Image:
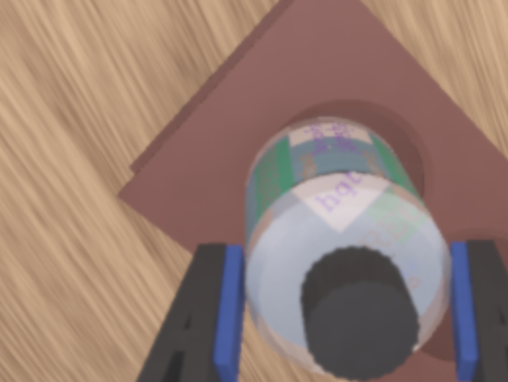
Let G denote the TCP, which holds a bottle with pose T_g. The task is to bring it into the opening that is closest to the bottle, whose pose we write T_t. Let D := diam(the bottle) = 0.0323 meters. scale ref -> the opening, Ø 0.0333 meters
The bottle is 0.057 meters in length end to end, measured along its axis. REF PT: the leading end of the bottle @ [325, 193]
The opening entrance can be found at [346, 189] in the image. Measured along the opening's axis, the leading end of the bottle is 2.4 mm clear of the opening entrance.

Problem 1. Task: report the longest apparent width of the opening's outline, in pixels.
160 px
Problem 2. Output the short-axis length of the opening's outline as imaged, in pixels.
152 px
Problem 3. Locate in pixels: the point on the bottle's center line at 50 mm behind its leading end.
[357, 309]
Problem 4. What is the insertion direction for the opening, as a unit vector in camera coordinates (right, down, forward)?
[-0.16, -0.46, 0.87]
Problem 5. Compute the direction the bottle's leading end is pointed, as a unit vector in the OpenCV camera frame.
[-0.16, -0.46, 0.87]
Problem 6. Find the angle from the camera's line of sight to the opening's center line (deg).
20°
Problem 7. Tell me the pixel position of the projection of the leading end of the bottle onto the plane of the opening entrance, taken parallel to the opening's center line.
[324, 189]
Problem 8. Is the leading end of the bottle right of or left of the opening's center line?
Left
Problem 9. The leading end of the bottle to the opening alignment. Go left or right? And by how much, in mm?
Right, 4.4 mm
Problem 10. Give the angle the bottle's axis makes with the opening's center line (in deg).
0°
